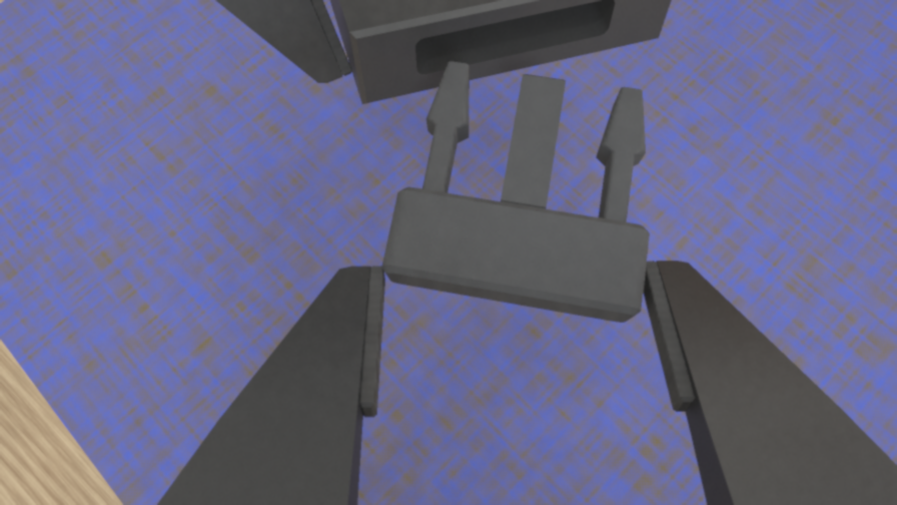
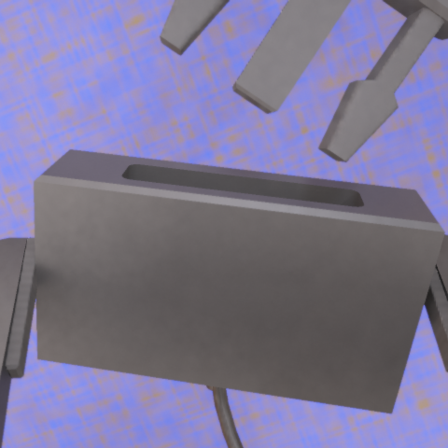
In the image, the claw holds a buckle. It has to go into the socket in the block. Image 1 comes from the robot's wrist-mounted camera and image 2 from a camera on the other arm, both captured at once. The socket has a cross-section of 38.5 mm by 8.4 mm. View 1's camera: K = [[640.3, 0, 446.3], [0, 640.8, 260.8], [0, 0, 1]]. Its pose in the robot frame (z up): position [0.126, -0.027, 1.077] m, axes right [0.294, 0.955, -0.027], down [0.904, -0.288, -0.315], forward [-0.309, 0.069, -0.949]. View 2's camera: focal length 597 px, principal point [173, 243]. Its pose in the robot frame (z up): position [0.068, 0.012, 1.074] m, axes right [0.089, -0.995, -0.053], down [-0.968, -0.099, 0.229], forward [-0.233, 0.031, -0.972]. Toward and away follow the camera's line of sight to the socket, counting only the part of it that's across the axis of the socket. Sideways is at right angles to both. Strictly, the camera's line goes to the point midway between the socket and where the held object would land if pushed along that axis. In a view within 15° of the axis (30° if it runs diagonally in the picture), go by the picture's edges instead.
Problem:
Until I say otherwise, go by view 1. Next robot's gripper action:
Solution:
Tilt the buckle's rear end 31° right and 4° to the near side, pivoting on its leading end. Turn it 2° clockwise, as seen from its rear end. Then guide it straight in.

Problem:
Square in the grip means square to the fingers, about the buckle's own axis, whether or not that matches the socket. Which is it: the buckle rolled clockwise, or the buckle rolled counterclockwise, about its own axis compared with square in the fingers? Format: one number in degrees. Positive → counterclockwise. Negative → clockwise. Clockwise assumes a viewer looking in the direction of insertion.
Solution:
+2
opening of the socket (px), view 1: [516, 36]
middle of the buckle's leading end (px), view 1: [542, 85]
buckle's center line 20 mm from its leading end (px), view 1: [524, 192]
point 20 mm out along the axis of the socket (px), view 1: [555, 114]
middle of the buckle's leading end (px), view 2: [252, 101]
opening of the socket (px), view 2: [241, 184]
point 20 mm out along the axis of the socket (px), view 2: [258, 56]
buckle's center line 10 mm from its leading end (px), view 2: [290, 43]
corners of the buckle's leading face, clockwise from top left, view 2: [159, 35], [347, 162], [335, 160], [161, 43]
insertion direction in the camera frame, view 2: [-0.08, 0.91, 0.42]
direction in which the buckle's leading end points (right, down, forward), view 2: [-0.55, 0.82, 0.15]
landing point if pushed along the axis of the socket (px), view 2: [241, 185]
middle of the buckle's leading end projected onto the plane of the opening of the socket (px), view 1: [516, 35]
